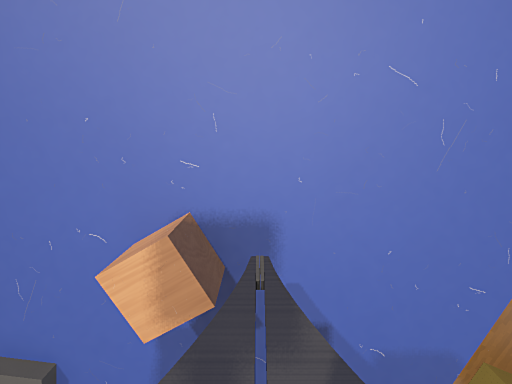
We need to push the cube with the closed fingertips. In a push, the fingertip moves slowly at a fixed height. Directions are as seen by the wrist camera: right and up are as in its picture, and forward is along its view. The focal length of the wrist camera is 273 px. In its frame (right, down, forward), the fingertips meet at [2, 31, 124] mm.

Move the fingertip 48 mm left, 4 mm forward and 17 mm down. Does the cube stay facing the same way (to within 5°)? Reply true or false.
false

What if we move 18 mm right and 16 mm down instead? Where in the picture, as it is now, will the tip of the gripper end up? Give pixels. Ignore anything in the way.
[299, 295]
